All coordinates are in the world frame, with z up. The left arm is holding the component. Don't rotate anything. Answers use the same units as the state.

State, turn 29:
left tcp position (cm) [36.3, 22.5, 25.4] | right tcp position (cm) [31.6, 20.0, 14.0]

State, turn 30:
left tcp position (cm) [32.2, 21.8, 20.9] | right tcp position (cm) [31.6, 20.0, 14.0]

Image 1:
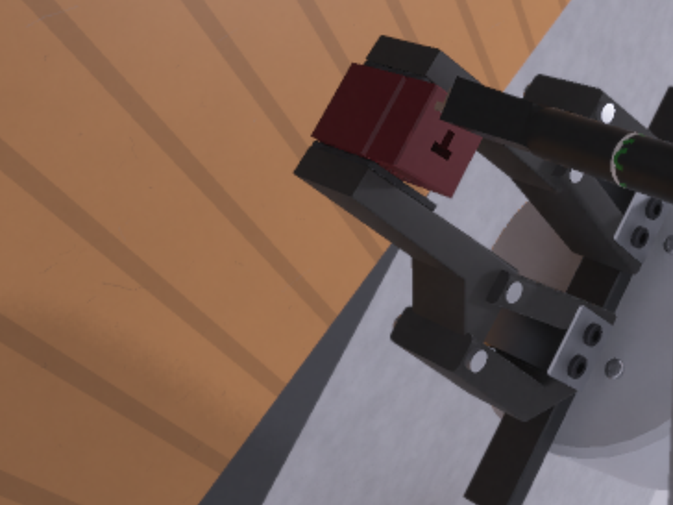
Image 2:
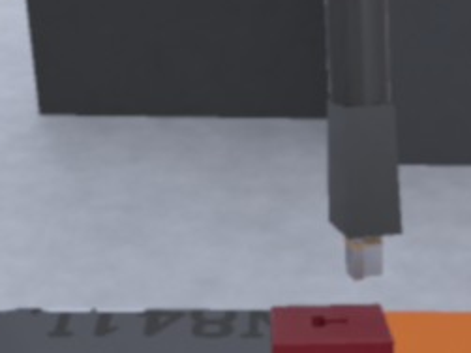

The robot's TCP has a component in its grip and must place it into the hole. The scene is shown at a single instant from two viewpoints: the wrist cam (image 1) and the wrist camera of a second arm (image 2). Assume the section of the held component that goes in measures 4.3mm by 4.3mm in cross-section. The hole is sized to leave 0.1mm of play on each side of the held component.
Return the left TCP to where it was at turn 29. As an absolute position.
[36.3, 22.5, 25.4]
